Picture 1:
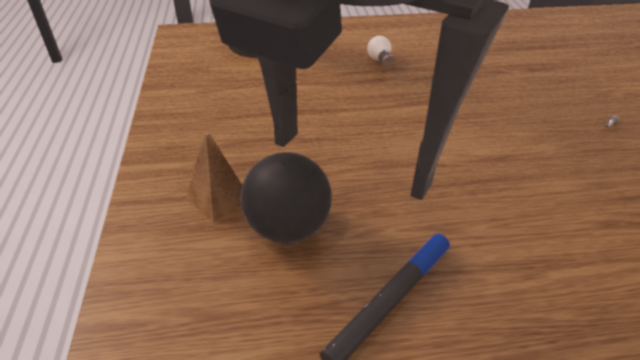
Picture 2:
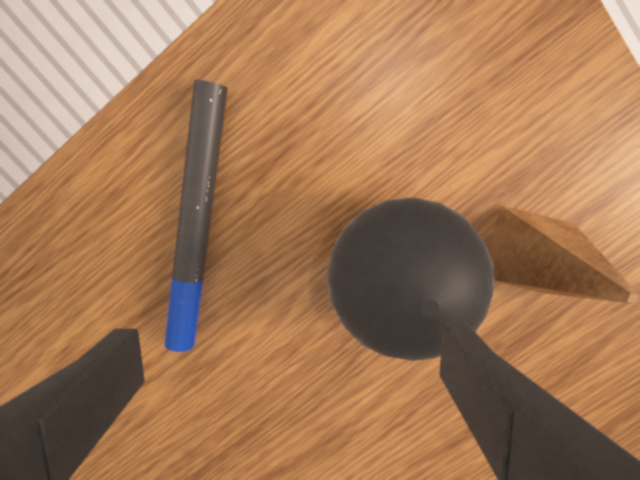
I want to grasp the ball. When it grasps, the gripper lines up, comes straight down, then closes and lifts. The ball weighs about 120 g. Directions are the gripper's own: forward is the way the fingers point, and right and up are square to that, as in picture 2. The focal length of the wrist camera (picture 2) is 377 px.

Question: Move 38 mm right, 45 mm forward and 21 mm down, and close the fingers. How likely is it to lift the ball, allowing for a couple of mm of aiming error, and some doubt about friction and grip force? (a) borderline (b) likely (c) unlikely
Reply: c

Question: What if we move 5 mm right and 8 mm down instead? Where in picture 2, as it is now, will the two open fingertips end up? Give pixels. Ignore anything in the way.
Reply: (159, 376) and (453, 371)

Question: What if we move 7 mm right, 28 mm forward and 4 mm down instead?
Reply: (192, 328) and (435, 323)
